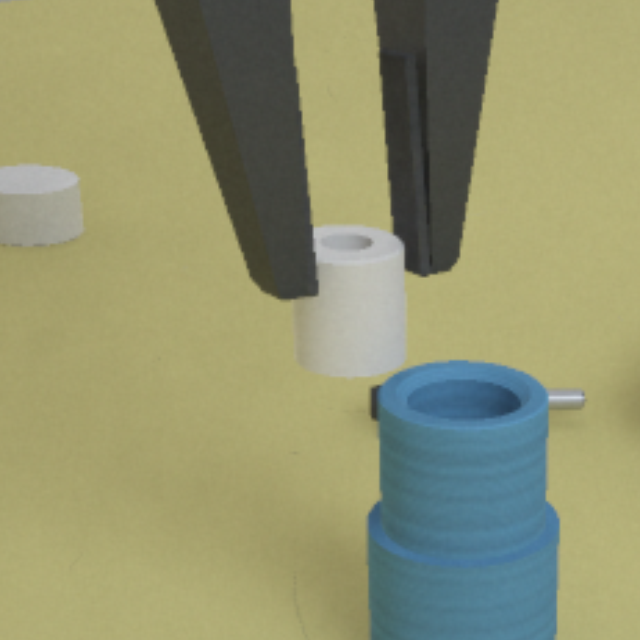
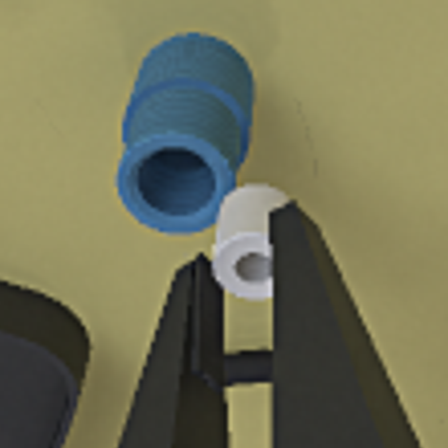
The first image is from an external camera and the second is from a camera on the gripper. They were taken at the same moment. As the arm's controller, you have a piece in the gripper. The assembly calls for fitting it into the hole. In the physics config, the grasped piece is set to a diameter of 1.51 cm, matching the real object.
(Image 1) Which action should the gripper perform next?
Shift the piece 15.2 mm right and 7.1 mm to the near side. Then push it straight in.
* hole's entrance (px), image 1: (464, 392)
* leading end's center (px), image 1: (350, 355)
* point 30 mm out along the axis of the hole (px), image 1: (464, 178)
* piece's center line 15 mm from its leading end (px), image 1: (347, 252)
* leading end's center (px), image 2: (257, 217)
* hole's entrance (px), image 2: (175, 186)
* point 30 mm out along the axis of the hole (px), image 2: (156, 281)
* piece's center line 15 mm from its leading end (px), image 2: (254, 263)
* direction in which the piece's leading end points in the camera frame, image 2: [0.10, -0.59, 0.80]
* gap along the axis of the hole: 2.3 mm
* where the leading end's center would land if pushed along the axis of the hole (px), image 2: (258, 211)
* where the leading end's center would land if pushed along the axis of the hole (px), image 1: (351, 371)
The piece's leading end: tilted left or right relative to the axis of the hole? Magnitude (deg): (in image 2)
0.0°
